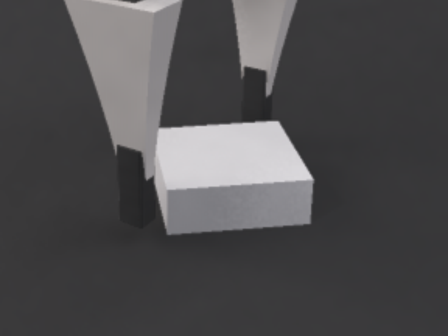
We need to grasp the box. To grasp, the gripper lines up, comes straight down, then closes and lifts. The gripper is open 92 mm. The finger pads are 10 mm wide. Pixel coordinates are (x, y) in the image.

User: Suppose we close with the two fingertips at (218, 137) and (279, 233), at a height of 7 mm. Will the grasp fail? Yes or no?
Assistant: No
